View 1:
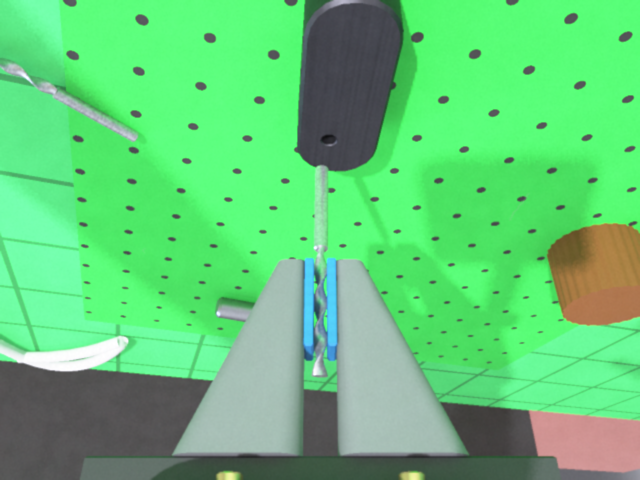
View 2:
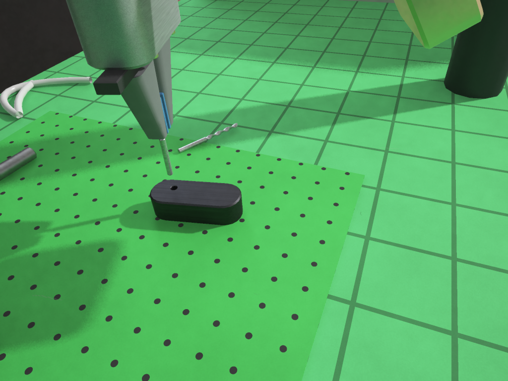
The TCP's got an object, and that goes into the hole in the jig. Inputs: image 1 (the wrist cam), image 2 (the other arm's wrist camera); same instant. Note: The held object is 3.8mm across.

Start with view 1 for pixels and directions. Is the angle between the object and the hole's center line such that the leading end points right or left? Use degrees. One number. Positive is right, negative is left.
0.5
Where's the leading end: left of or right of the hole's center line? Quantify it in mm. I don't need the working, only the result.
left, 2 mm
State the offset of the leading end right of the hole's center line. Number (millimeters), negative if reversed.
-2
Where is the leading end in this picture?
(321, 168)
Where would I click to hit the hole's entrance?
(328, 140)
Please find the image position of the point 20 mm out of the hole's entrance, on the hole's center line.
(329, 194)
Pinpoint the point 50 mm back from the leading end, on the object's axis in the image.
(320, 329)
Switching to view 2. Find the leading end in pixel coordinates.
(170, 174)
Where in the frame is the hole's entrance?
(173, 187)
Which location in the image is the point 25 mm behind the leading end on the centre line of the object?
(162, 142)
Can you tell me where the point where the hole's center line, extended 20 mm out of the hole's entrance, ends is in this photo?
(168, 164)
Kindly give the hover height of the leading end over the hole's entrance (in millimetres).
10 mm
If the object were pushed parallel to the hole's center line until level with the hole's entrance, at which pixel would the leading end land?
(173, 185)
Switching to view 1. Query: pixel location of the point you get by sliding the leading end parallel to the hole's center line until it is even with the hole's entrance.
(321, 142)
